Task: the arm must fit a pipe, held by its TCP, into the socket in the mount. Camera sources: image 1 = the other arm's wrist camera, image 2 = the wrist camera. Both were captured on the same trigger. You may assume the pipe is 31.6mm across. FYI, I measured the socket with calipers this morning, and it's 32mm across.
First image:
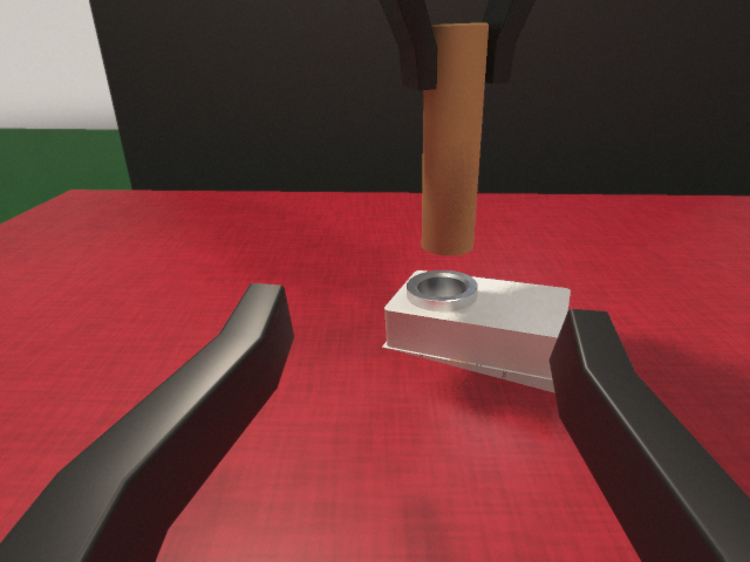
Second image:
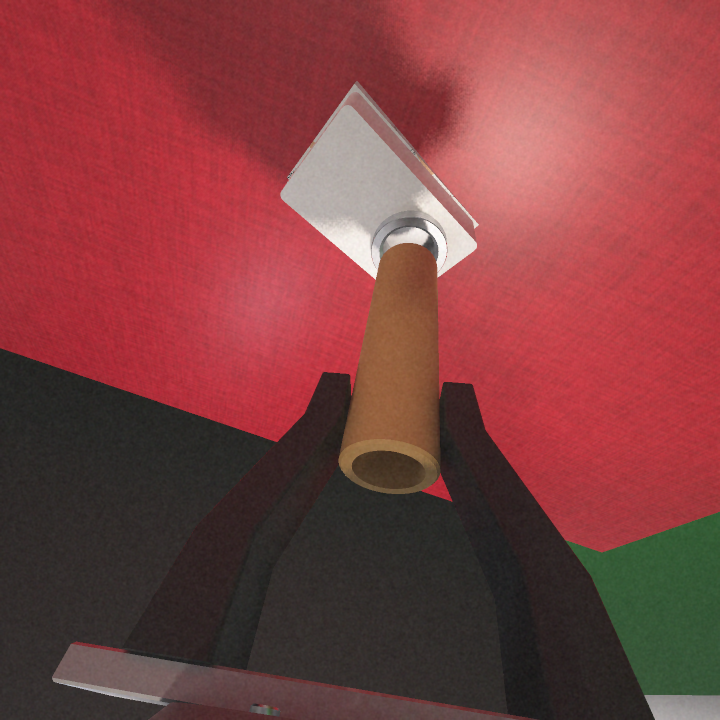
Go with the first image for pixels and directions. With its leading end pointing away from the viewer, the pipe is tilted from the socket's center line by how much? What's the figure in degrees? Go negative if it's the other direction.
2.1

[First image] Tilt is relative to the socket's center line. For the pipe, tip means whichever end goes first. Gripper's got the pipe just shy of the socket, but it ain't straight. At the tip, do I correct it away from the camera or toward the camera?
Toward
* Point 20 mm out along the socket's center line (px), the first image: (441, 256)
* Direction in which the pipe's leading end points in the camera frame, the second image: [0.14, -0.70, 0.70]
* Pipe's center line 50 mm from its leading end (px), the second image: (401, 328)
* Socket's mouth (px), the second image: (408, 253)
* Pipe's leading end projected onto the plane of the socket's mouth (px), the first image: (447, 289)
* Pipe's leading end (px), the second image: (407, 270)
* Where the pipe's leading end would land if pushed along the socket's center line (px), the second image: (409, 241)
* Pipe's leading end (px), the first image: (447, 245)
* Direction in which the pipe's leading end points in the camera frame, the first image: [0.03, 0.89, 0.46]
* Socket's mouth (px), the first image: (441, 284)

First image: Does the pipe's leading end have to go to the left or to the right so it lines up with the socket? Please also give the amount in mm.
Left, 3.5 mm

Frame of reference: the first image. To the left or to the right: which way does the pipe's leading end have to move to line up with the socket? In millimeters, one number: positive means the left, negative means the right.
3.5

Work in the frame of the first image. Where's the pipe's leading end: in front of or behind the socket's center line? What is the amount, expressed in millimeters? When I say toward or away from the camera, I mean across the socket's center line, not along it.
In front, 6.9 mm

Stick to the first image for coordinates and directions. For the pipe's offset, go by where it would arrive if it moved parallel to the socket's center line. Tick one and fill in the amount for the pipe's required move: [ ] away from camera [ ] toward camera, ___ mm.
Away from camera, 6.9 mm

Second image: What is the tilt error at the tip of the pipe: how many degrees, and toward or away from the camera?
2.8° away from the camera

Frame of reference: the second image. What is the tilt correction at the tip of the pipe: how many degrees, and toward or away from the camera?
2.8° toward the camera

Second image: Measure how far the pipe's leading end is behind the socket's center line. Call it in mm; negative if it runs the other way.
-7.8

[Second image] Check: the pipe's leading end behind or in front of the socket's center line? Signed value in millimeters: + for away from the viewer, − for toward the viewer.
-7.8
